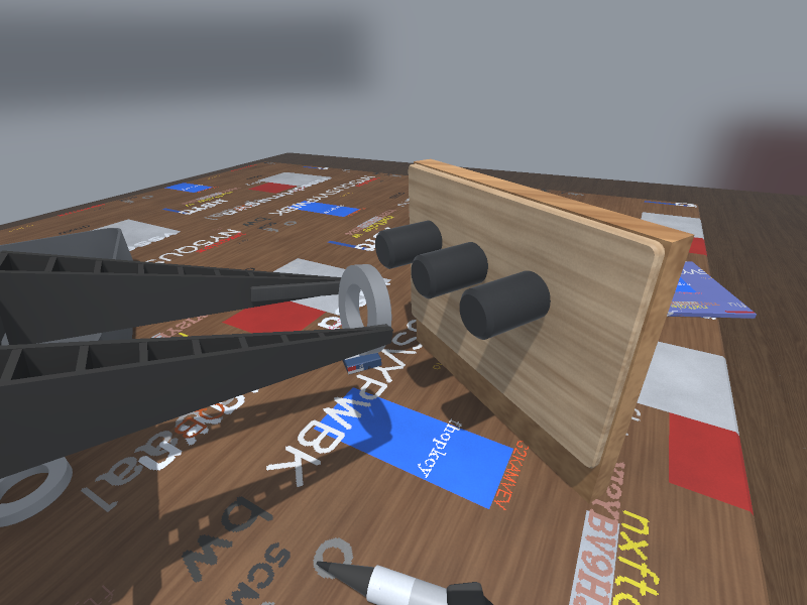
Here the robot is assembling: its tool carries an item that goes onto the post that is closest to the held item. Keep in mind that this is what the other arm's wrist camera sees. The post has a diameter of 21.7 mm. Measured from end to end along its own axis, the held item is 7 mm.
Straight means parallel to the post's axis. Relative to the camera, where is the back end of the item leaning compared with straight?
Toward the camera
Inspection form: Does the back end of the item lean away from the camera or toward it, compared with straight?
The back end leans 6° toward the camera.
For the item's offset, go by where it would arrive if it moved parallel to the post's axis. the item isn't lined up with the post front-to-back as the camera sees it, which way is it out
forward, toward the camera
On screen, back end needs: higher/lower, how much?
Lower, 9°
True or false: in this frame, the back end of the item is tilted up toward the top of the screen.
True
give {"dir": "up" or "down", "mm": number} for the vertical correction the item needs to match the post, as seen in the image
{"dir": "up", "mm": 6.7}
